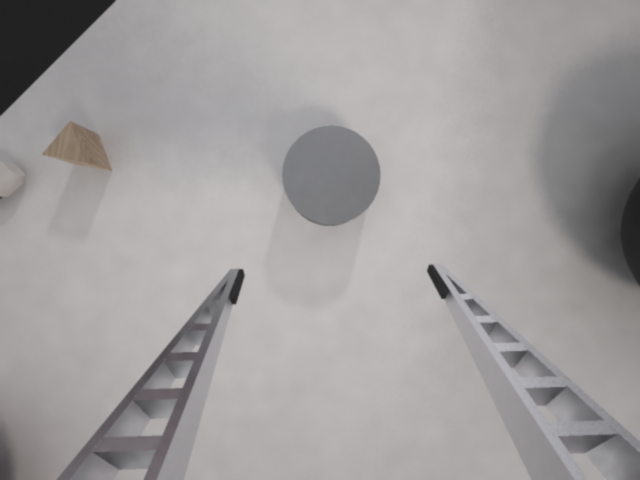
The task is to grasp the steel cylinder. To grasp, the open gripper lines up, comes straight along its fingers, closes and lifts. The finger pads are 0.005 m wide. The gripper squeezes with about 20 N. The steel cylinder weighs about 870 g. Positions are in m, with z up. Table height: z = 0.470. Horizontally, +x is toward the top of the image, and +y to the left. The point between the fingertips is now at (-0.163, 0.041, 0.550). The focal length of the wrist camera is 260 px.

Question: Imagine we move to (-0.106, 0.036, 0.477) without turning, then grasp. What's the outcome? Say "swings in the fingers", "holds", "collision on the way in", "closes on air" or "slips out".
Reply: holds
